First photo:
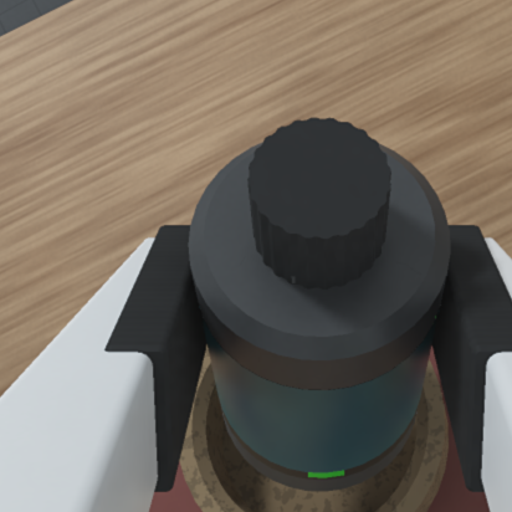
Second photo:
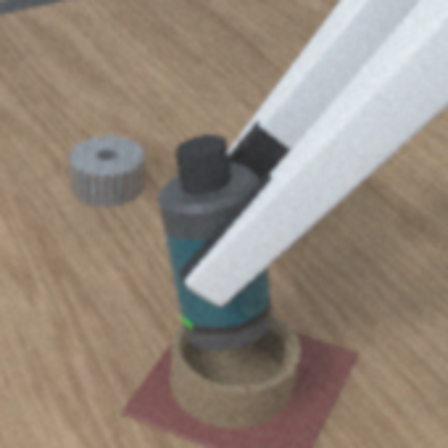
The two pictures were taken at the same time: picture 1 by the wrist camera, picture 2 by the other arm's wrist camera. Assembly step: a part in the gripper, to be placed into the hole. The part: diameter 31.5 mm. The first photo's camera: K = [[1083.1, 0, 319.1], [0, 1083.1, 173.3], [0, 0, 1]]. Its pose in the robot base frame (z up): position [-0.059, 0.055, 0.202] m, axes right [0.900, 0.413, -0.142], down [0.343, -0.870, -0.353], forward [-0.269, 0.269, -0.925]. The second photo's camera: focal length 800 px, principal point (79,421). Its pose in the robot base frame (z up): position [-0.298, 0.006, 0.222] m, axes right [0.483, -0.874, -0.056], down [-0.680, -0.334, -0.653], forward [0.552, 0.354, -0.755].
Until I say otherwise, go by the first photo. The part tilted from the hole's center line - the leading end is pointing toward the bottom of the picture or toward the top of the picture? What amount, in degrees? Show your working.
Leading end at (319,397)
50 mm back along its center line: (319,250)
If it were straight, that would be at (259,329)
The difference has a component of 80.1 px toward the top of the picture
At about 8.05 px/mm, that's 80.1 / 8.05 = 10.0 mm
Its back end leans asin(10.0 / 50) = 12° that way, so its leading end points toward the bottom of the picture
So: Down, 12°
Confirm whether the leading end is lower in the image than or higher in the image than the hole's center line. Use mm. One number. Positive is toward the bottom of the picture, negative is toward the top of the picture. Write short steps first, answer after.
Leading end at (319,397), hole at (308,421)
Gap along the axis ≈ 6.2 mm
Pushed straight in, it lands at (324,403)
Its miss has a component of 16.9 px toward the top of the picture
Scale that way ≈ 6.08 px/mm
Offset = 16.9 / 6.08 = 2.8 mm
So: -2.8
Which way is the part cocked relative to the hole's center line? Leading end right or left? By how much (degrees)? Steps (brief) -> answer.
Leading end at (319,397)
50 mm back along its center line: (319,250)
If it were straight, that would be at (259,329)
The difference has a component of 56.8 px right
At about 8.18 px/mm, that's 56.8 / 8.18 = 6.9 mm
Its back end leans asin(6.9 / 50) = 8° that way, so its leading end points left
So: Left, 8°
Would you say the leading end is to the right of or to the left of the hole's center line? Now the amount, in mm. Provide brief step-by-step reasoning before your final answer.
Leading end at (319,397), hole at (308,421)
Gap along the axis ≈ 6.2 mm
Pushed straight in, it lands at (324,403)
Its miss has a component of 16.4 px right
Scale that way ≈ 5.94 px/mm
Offset = 16.4 / 5.94 = 2.8 mm
So: Right, 2.8 mm
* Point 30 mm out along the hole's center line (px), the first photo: (276,390)
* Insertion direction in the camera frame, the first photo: [0.14, 0.35, 0.92]
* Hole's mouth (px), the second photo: (235,345)
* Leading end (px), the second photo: (228,327)
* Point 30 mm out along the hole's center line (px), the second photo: (243,279)
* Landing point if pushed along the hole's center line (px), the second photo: (227,340)
